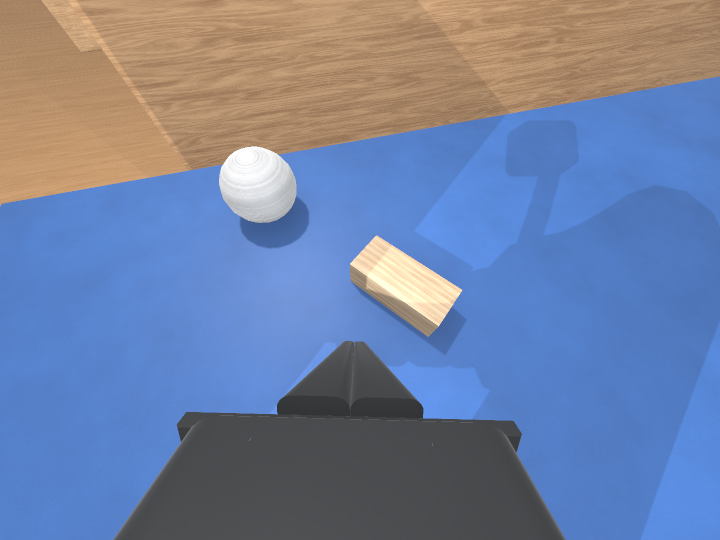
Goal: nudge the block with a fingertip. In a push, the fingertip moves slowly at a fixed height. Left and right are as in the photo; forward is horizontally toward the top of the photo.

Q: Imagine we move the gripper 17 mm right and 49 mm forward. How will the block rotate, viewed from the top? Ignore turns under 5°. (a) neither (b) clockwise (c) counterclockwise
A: b

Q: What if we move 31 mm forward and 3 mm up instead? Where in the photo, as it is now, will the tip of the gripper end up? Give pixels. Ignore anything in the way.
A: [354, 292]

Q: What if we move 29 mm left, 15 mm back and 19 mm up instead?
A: [290, 370]
